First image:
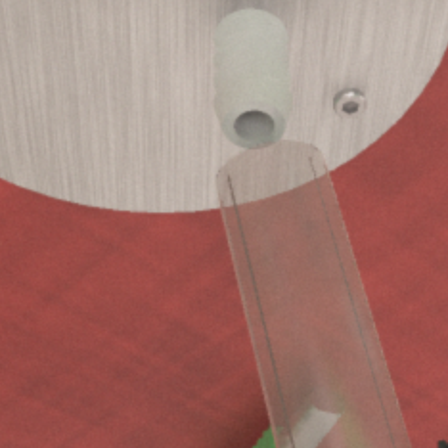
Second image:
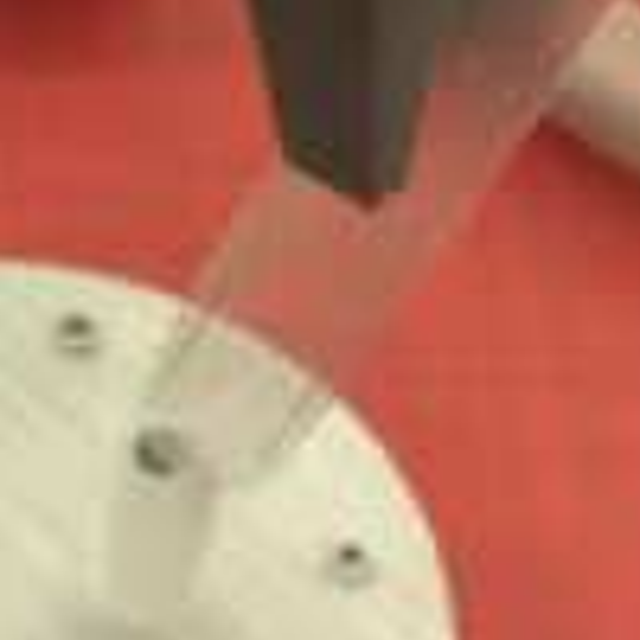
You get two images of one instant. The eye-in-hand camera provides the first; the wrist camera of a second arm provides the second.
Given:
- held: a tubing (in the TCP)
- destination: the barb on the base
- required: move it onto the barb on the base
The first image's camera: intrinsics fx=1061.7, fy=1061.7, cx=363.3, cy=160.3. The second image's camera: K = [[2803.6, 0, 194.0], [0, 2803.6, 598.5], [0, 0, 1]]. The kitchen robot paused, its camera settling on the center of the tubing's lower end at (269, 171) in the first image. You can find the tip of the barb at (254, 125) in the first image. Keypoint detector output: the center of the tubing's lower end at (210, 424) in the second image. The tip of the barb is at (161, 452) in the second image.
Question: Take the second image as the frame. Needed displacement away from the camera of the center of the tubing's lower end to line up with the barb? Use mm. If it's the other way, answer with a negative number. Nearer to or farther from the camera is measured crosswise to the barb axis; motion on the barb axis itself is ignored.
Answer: 0
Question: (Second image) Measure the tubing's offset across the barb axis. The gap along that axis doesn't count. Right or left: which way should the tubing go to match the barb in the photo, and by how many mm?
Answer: Left, 3 mm
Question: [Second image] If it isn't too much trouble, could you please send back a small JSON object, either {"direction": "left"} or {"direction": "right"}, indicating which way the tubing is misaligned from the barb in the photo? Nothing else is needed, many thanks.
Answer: {"direction": "right"}
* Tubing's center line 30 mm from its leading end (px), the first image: (338, 426)
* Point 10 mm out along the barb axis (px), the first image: (256, 187)
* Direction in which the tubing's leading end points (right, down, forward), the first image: [-0.27, -0.82, 0.51]
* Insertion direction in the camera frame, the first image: [-0.10, -0.68, 0.73]
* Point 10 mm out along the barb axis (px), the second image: (171, 363)
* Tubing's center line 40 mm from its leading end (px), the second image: (458, 53)
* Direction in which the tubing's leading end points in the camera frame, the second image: [-0.38, 0.53, 0.76]
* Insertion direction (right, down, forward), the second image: [-0.08, 0.59, 0.80]
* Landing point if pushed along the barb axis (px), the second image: (205, 462)
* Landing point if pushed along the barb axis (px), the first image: (268, 144)
